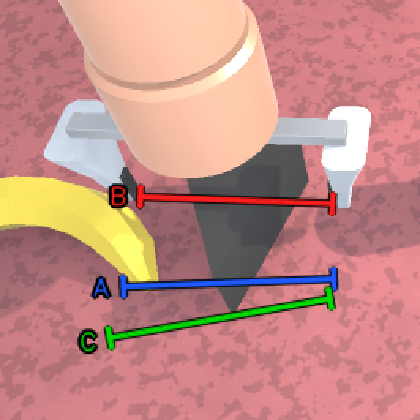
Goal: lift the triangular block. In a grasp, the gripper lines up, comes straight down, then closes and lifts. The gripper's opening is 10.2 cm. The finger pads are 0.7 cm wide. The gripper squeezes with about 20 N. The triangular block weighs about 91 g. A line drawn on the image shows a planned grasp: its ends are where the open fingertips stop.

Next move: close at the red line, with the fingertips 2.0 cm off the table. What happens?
It's held firmly, and lifts cleanly.
